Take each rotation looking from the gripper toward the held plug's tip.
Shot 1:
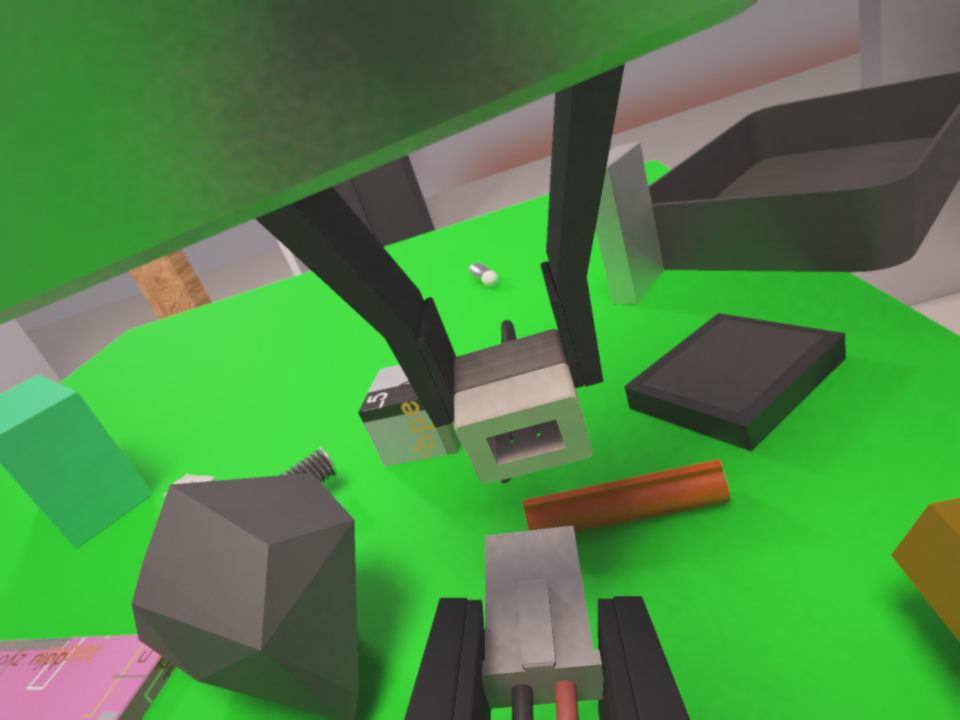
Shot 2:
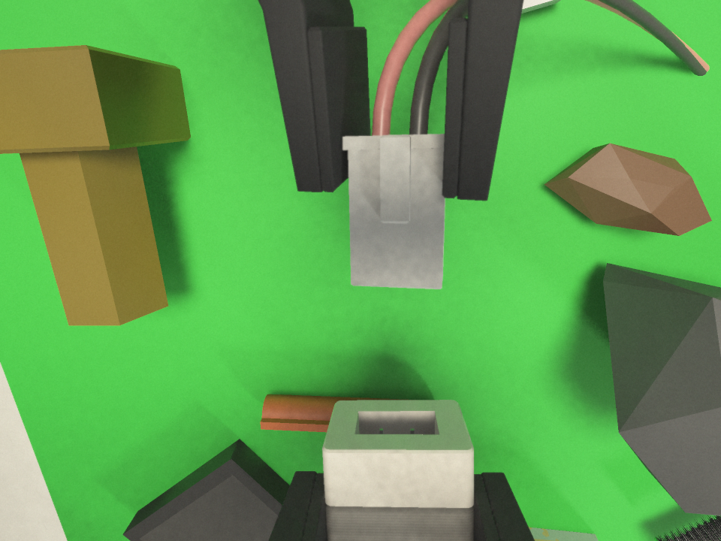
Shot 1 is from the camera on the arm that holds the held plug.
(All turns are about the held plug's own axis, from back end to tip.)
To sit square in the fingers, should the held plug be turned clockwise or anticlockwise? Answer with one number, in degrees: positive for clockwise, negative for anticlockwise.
+6

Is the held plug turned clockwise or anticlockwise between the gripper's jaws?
anticlockwise
